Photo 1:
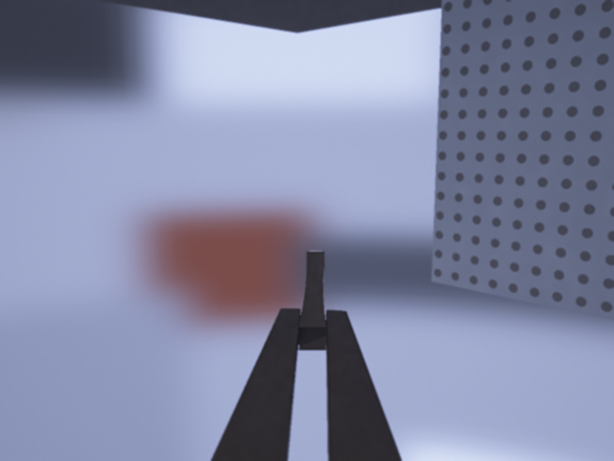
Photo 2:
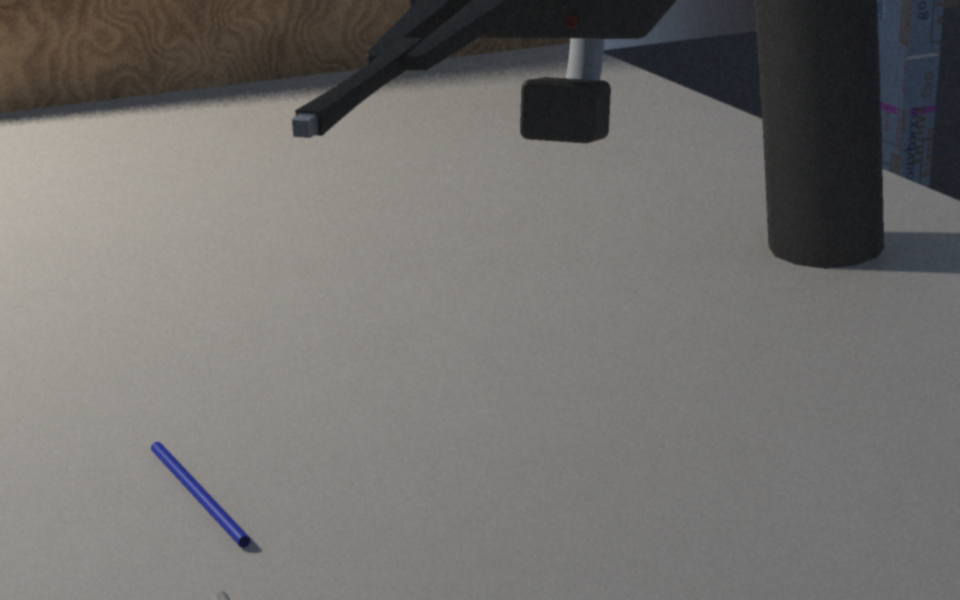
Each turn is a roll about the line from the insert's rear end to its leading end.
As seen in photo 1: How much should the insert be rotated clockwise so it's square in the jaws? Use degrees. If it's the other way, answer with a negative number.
2
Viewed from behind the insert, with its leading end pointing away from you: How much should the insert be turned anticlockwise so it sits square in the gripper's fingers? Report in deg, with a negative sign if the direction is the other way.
-2
